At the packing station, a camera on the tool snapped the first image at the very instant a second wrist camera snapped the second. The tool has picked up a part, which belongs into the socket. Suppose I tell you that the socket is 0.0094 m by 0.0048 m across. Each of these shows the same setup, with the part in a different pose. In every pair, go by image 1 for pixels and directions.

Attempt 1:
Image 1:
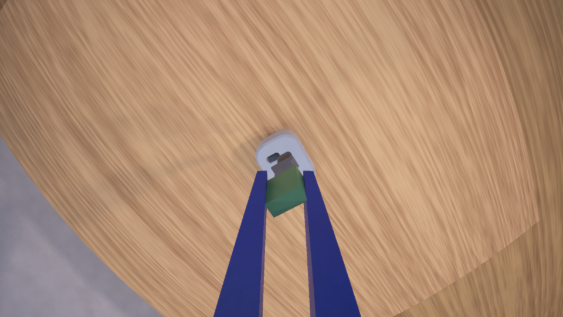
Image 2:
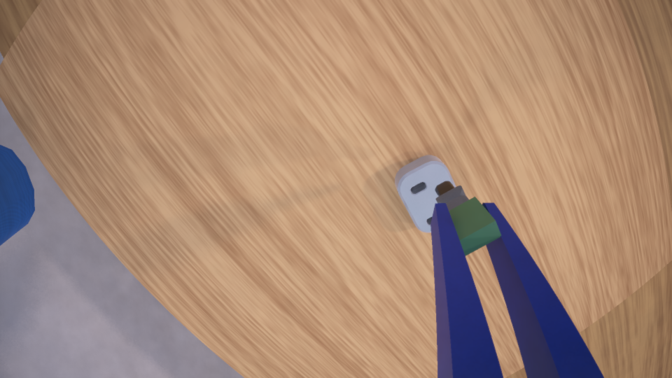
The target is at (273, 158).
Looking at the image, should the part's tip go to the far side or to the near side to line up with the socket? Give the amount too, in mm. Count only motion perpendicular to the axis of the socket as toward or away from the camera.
9.8 mm to the far side

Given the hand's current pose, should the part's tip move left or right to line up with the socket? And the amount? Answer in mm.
7.1 mm left

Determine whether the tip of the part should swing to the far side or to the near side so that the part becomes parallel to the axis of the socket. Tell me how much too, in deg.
0 degrees

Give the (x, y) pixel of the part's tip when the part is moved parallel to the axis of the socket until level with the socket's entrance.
(284, 144)

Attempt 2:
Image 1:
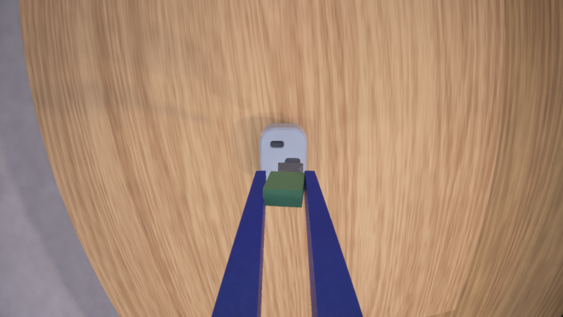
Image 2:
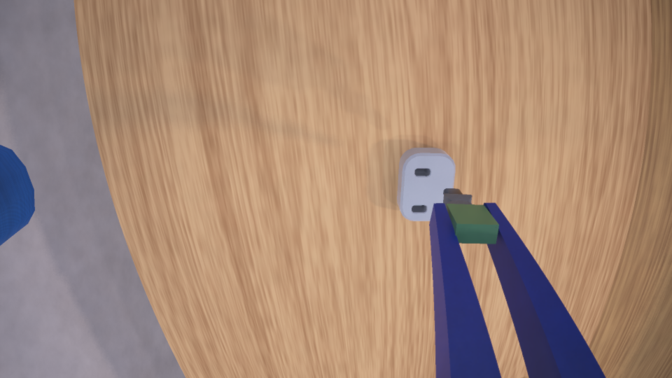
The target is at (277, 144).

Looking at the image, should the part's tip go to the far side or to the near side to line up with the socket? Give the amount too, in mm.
1.9 mm to the near side

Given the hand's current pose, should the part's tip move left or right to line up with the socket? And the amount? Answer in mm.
9.9 mm left

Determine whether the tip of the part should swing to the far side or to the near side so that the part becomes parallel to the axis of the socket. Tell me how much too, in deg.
5 degrees to the near side

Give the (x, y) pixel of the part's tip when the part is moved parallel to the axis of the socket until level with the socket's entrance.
(291, 146)
